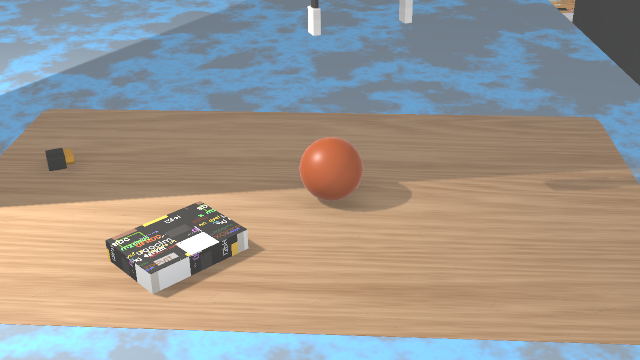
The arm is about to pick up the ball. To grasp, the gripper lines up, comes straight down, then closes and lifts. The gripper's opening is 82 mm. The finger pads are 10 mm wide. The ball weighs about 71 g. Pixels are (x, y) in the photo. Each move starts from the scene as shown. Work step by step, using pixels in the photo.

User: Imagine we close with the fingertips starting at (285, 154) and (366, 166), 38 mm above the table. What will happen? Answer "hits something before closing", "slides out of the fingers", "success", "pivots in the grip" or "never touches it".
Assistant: Way in: clear.
The fingers overlap it by 23 mm from their tips.
Width at the pads: 58 mm
Once gripped, the pads press on it about 10° from head-on.
Weight: about 71 g
Center of mass: (331, 169), 1 mm horizontally from the middle of where it's gripped
The pads can hold that.
Answer: success

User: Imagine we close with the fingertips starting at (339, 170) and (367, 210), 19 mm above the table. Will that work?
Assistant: Way in: a finger hits the ball at (333, 137).
Answer: No.
